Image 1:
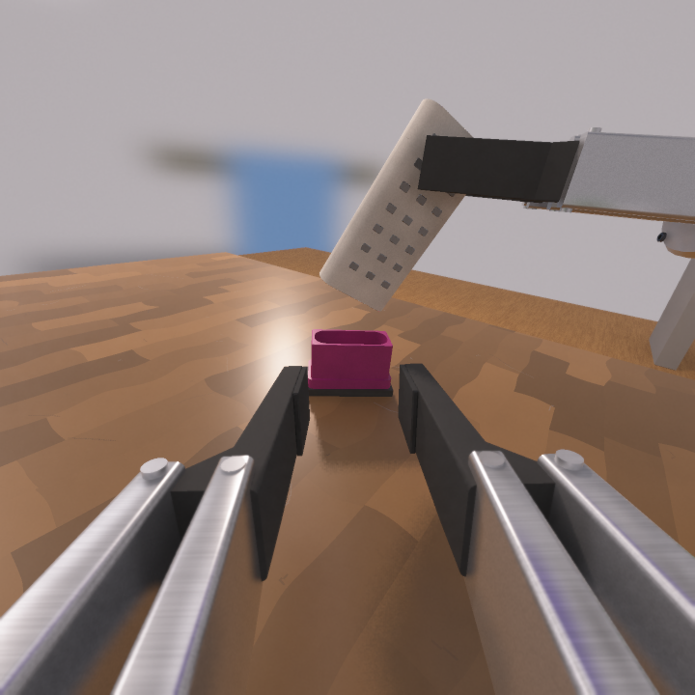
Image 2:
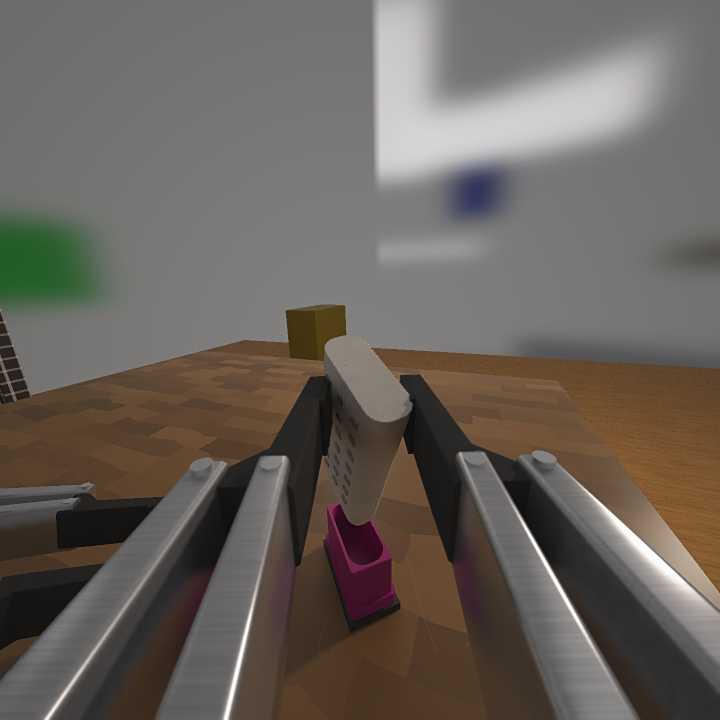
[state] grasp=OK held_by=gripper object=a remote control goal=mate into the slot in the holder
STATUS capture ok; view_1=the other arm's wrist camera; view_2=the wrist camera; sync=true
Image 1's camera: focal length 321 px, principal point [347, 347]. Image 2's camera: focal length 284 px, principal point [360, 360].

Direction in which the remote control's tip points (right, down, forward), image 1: [-0.54, 0.75, 0.39]
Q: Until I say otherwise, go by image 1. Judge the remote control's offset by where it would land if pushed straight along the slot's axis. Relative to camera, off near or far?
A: Near
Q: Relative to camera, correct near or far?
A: Far
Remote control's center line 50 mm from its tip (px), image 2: [354, 443]
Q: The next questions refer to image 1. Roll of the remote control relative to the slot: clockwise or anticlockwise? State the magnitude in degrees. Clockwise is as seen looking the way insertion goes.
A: Anticlockwise, 8°
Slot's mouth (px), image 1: [351, 337]
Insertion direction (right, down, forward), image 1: [-0.07, 0.90, 0.44]
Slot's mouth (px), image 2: [355, 528]
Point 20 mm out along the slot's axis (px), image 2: [354, 503]
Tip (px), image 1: [351, 292]
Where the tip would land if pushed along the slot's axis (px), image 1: [348, 339]
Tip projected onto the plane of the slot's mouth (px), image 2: [350, 527]
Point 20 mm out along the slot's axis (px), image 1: [353, 309]
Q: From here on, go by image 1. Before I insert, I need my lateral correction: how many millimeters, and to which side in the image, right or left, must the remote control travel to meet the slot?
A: 2.0 mm, right
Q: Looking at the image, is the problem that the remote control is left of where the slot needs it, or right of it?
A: It's left of it.
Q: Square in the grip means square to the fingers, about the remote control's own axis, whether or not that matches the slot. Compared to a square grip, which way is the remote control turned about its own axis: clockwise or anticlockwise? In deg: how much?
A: Anticlockwise, 27°
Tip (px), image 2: [348, 485]
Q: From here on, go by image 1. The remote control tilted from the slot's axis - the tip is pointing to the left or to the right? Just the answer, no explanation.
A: Left
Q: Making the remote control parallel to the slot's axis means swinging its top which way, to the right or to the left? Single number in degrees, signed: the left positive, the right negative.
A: 29
